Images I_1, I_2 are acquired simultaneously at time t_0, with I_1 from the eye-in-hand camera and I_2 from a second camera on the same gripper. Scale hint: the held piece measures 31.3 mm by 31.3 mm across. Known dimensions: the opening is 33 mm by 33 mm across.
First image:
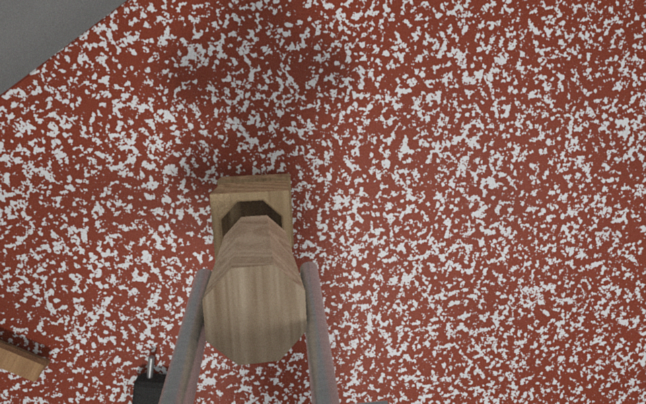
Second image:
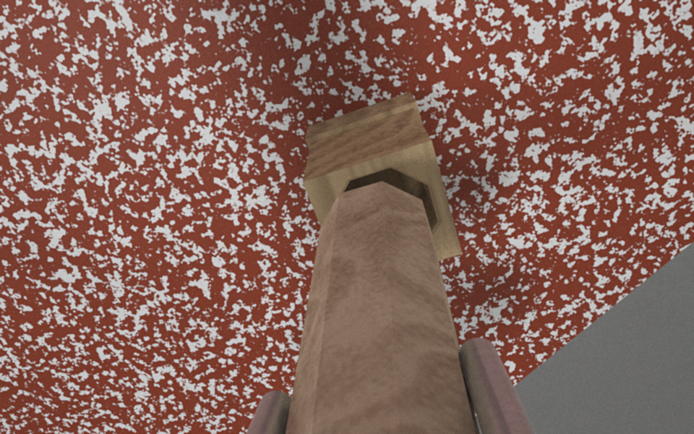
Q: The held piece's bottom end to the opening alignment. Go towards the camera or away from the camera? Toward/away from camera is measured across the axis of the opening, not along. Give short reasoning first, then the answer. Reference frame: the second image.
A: The second image: tip at x=376, y=232, opening at x=385, y=219
The first image: tip at x=256, y=245, opening at x=252, y=230
Let g be the gap along the axis, d the offset away from the second image's camera, and s the offset to the right in the second image
s ≈ -3.4 mm
In the second image it looks 3.4 mm out along the axis: 0.44 g + 0.9 d + 0.02 s = 3.4
In the first image it looks 7.1 mm out along the axis: 0.25 g - 0.96 d + 0.15 s = 7.1
Solving: g = 15.7 mm, d = -3.8 mm
Final answer: Away
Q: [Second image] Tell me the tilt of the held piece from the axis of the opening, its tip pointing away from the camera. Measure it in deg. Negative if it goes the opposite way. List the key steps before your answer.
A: If it were straight, the held piece would be seen about 28° from end-on
It's seen about 31° from end-on
Its back end leans 31 - 28 = 3° away from the camera, so its tip points towards the camera
Final answer: -3
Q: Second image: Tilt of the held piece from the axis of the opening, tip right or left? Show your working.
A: Tip at x=376, y=232
50 mm back along its center line: x=381, y=356
If it were straight, that would be at x=391, y=345
The difference has a component of 11.9 px left
At about 4.87 px/mm, that's 11.9 / 4.87 = 2.4 mm
Its back end leans asin(2.4 / 50) = 3° that way, so its tip points right
Final answer: Right
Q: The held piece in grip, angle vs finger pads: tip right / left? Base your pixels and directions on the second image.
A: Right
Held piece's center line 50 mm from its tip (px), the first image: x=256, y=274
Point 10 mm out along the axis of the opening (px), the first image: x=250, y=235
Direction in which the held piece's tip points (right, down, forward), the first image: [-0.15, -0.13, 0.98]
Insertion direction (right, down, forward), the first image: [-0.09, -0.18, 0.98]
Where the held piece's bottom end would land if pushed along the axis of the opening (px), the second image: x=373, y=210
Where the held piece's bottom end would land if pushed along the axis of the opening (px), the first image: x=257, y=237
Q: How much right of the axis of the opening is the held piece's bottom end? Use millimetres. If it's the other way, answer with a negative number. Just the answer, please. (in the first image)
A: +2.9
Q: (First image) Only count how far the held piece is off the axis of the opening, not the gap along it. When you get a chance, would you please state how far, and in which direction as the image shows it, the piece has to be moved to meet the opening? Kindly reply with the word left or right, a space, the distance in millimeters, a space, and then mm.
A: left 2.9 mm
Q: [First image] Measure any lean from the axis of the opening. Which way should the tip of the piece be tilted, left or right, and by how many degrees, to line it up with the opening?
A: Right, 3 degrees
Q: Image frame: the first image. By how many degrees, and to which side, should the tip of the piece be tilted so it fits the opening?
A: 3° to the right
